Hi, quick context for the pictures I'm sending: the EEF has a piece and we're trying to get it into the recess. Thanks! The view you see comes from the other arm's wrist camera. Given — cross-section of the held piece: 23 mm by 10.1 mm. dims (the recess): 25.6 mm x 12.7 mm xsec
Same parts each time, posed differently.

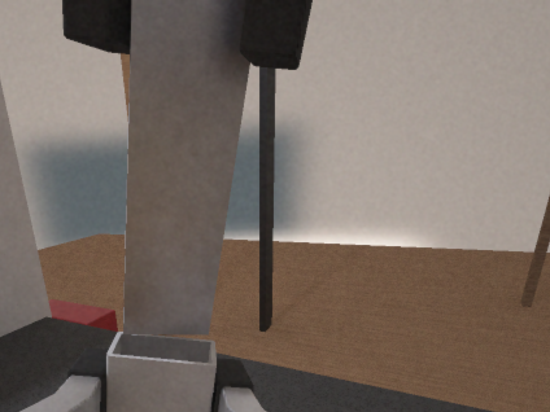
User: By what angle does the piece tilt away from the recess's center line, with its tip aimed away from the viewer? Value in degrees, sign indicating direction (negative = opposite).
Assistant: 7.4
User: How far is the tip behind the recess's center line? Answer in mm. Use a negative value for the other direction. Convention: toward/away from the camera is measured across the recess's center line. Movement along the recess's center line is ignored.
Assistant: 5.6
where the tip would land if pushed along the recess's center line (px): (164, 338)

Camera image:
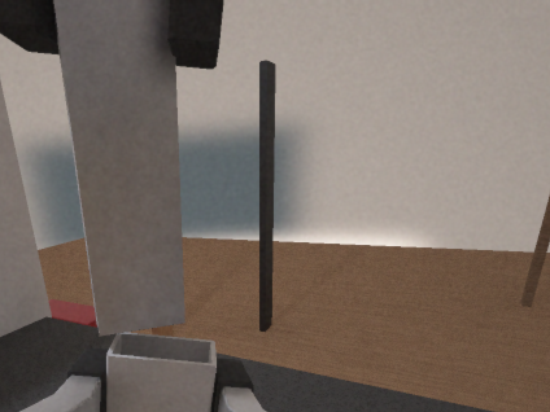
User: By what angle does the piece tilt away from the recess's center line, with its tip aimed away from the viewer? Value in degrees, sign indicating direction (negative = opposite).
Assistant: 1.5
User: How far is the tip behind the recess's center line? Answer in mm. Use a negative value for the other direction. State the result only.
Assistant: 5.3
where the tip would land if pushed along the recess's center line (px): (139, 337)

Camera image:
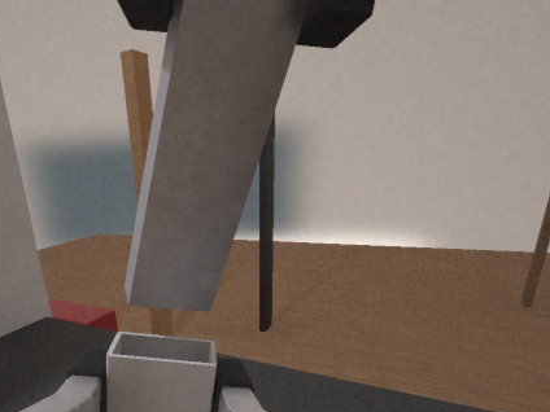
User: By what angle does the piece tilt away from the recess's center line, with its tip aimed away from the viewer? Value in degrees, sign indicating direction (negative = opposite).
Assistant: 11.1
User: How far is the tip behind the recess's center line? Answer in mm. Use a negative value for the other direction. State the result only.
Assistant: 8.1
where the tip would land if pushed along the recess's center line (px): (164, 335)
